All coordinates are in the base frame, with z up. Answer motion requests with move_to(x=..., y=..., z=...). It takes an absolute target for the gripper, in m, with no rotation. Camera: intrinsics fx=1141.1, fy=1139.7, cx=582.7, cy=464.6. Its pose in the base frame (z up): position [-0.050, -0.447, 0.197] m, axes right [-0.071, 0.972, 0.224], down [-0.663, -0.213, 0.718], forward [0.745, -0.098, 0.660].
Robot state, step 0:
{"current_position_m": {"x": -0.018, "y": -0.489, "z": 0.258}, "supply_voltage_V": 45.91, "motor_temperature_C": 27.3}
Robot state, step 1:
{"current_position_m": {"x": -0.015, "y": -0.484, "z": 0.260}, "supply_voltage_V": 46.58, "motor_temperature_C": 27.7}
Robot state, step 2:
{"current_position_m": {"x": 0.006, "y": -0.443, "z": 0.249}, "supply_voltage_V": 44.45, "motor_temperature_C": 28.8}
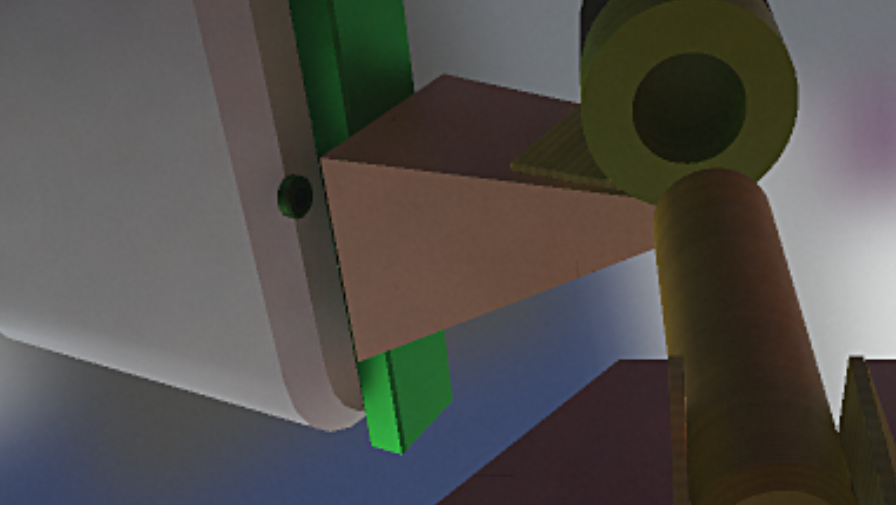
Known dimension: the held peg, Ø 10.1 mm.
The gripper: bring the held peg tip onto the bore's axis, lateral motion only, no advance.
move_to(x=0.006, y=-0.443, z=0.245)

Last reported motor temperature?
28.8 C

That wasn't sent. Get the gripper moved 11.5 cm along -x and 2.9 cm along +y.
move_to(x=-0.109, y=-0.414, z=0.249)
